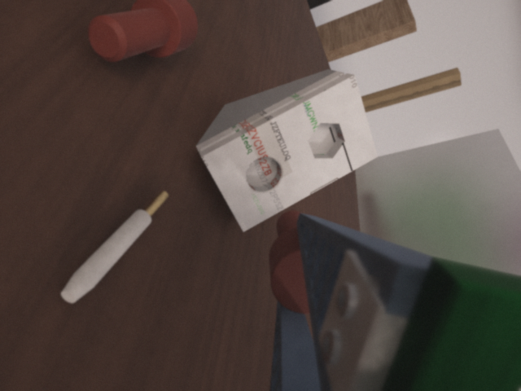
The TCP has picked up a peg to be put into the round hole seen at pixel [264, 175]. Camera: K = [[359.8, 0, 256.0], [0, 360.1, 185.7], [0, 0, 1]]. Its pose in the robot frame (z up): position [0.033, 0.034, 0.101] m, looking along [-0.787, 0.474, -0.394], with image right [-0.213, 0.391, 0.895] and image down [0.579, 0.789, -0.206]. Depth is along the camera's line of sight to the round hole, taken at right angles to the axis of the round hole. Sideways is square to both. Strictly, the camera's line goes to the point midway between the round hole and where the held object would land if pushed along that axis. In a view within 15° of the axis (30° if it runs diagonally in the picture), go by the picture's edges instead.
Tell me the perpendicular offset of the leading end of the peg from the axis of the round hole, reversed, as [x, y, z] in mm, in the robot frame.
[-0.7, -17.4, 1.1]
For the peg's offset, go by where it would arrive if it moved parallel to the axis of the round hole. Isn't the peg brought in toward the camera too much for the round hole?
No
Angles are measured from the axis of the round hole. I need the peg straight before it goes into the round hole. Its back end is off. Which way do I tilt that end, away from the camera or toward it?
Away from the camera.
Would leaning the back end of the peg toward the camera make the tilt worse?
Yes
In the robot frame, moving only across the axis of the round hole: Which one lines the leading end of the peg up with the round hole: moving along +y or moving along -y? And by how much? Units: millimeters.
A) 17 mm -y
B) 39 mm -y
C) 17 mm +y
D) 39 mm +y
A
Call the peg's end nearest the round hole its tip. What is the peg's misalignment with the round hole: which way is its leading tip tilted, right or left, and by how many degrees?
Right, 7.9 degrees
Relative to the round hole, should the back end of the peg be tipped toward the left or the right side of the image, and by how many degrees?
Toward the right side, 7.9 degrees
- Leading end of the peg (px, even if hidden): (292, 224)
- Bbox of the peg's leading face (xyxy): [280, 212, 304, 235]
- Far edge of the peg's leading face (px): (299, 233)
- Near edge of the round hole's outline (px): (253, 162)
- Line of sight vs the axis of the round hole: 28.2°
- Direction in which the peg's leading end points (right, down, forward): [0.00, -0.25, 0.97]
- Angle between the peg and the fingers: 0.0°
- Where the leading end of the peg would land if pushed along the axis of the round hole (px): (274, 201)
